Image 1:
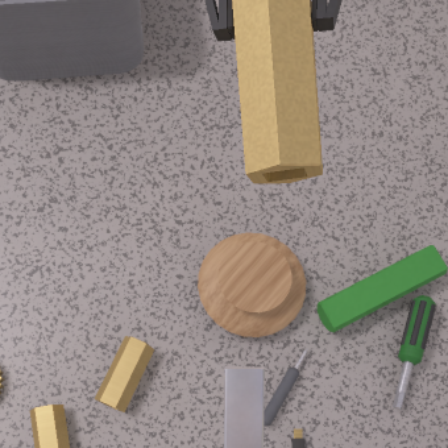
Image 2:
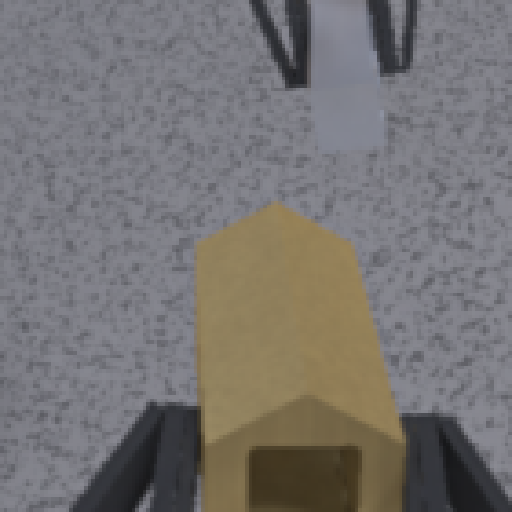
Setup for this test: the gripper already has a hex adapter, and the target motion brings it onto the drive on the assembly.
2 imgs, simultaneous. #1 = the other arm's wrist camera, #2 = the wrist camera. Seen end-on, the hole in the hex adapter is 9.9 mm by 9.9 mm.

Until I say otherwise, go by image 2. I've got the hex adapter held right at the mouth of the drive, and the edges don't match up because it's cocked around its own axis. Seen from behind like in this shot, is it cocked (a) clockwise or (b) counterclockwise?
a
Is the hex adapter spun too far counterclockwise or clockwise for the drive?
Clockwise
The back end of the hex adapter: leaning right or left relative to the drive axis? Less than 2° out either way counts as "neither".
right
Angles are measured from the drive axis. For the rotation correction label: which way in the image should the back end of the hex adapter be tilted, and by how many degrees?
Left, 5°
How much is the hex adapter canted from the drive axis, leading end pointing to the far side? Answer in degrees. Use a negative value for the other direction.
2
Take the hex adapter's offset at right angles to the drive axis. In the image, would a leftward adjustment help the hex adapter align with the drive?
No
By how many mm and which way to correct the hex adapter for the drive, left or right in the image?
9.3 mm right
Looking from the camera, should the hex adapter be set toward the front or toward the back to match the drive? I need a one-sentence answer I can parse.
It should be set toward the front.
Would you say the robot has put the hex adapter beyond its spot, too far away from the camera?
Yes
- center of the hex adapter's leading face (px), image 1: (285, 175)
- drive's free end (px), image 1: (244, 367)
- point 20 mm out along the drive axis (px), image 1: (245, 285)
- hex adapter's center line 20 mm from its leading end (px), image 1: (279, 89)
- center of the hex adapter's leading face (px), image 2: (273, 283)
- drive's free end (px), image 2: (347, 118)
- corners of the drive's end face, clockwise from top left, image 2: (308, 92), (377, 81), (387, 145), (319, 155)
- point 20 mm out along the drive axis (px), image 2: (351, 178)
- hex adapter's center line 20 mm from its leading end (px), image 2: (285, 369)
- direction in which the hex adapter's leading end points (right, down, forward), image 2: [-0.05, -0.33, 0.94]
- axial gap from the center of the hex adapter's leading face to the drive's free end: 46.2 mm
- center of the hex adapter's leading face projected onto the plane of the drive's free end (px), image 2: (280, 126)
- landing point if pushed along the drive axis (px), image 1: (282, 368)
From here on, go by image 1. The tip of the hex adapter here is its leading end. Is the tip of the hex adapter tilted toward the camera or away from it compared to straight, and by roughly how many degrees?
Away from the camera, 2°
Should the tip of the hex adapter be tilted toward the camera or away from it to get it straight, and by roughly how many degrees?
Toward the camera, 2°
